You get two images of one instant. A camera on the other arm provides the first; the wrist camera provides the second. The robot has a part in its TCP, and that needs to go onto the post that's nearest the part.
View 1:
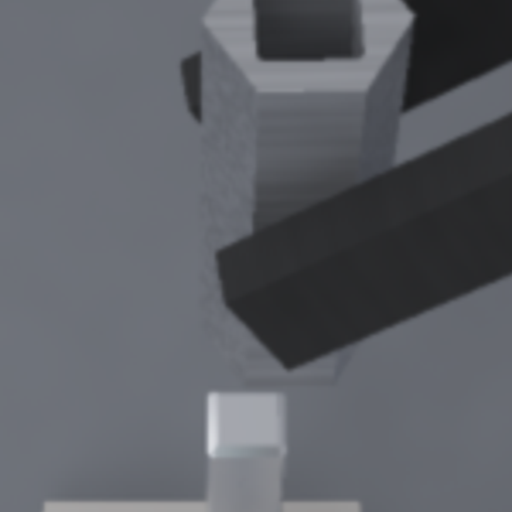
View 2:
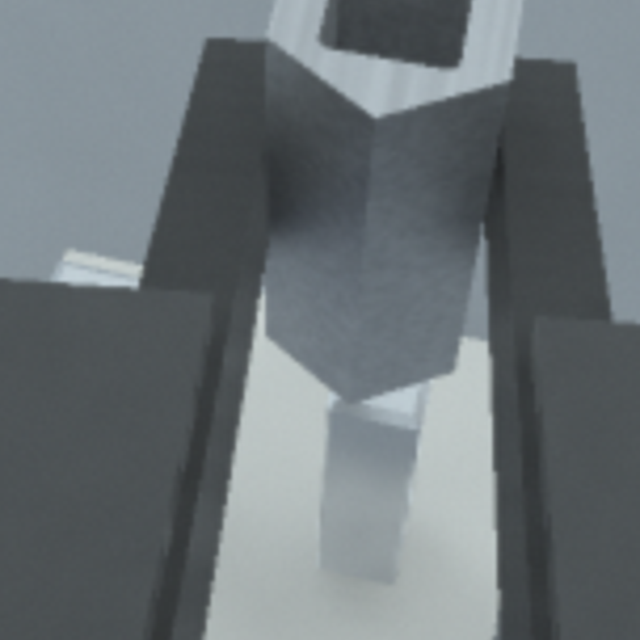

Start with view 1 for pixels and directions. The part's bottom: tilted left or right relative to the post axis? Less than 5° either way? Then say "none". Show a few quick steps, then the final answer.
Bottom at [285, 326]
30 mm back along its center line: [299, 138]
If it were straight, that would be at [299, 138]
The difference has a component of 0.0 px left
At about 10.15 px/mm, that's 0.0 / 10.15 = 0.0 mm
Its top leans asin(0.0 / 30) = 0° that way
Final answer: none
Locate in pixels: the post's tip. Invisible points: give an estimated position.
[247, 419]
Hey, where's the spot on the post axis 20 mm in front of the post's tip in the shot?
[251, 317]
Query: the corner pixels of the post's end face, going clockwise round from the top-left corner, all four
[214, 392], [278, 392], [279, 447], [214, 447]
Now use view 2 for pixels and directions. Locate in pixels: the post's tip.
[383, 371]
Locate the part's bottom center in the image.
[369, 305]
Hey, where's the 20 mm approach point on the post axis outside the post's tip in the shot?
[395, 274]
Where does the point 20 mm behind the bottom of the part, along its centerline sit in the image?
[380, 189]
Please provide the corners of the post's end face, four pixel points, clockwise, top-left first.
[352, 326], [430, 344], [415, 417], [335, 399]
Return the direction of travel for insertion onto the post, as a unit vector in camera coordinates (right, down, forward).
[-0.04, 0.63, 0.77]
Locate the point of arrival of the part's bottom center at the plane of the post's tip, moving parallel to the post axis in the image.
[359, 403]
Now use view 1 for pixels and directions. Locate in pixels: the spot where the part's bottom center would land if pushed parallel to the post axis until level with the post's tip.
[278, 431]
